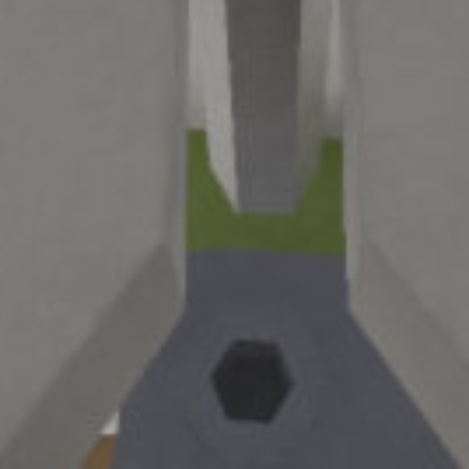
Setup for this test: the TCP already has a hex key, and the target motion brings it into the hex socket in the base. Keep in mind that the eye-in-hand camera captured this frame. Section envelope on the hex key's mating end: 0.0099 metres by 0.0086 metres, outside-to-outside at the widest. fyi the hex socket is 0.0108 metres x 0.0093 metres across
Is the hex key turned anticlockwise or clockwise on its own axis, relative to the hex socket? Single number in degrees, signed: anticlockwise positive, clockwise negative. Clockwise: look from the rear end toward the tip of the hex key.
5.1
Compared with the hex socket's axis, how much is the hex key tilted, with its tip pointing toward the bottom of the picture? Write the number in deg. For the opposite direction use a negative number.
1.4
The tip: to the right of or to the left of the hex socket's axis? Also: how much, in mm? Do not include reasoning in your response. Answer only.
Right, 2.1 mm
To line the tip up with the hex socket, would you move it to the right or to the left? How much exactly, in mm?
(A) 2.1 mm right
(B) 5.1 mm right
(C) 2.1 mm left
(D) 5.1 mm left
C
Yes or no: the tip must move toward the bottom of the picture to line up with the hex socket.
Yes
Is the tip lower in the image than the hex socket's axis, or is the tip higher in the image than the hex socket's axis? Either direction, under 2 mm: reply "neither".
Higher
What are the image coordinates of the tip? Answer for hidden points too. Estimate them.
(265, 166)
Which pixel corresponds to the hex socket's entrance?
(252, 380)
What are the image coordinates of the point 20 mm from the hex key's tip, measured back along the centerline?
(264, 87)
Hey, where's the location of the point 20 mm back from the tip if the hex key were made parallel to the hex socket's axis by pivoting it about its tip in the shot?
(263, 93)
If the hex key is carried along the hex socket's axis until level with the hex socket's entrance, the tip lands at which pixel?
(269, 326)
